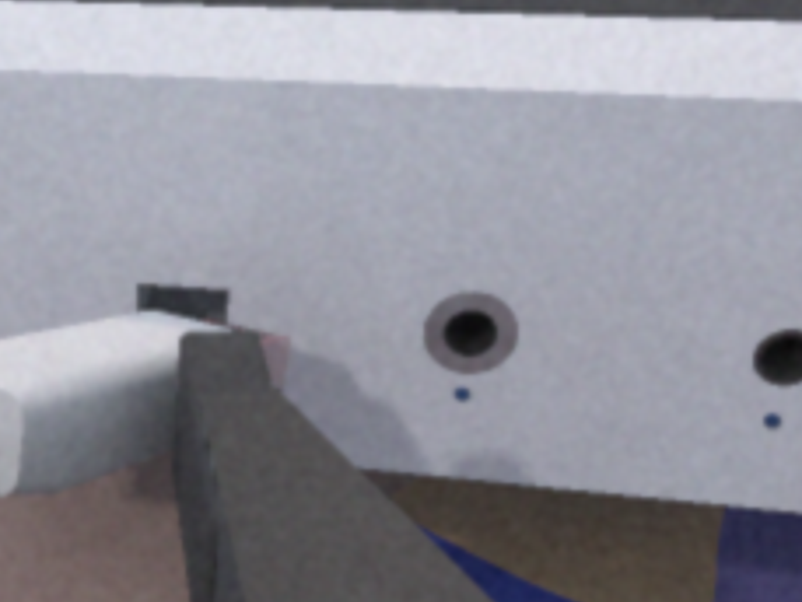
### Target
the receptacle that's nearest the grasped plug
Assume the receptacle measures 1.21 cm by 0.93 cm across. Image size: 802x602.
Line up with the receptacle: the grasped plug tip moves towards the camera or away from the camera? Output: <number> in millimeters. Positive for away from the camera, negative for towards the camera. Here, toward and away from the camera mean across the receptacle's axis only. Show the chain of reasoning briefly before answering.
Leading end at (246, 353), receptacle at (181, 310)
Gap along the axis ≈ 6.7 mm
Pushed straight in, it lands at (250, 331)
Its miss has a component of 5.6 px away from the camera
Scale that way ≈ 6.93 px/mm
Offset = 5.6 / 6.93 = 0.8 mm
Answer: -0.8
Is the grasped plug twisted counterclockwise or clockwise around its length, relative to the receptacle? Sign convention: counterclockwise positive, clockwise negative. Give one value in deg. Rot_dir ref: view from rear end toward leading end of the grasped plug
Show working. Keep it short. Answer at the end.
Across its leading end, its midline runs from (242, 386) to (251, 319)
Matched to the receptacle, that would run from (242, 386) to (250, 319)
So it's rolled about 1° clockwise
Answer: -1
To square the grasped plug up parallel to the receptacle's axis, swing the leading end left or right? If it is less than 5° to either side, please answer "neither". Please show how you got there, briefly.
Leading end at (246, 353)
30 mm back along its center line: (115, 389)
If it were straight, that would be at (226, 472)
The difference has a component of 126.6 px left
At about 9.4 px/mm, that's 126.6 / 9.4 = 13.5 mm
Its rear end leans asin(13.5 / 30) = 27° that way, so its leading end points right
Answer: left
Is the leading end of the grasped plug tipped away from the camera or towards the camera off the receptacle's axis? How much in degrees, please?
10° away
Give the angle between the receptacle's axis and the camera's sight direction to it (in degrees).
24
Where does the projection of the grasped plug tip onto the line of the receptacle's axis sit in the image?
(175, 331)
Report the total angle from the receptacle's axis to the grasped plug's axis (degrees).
28
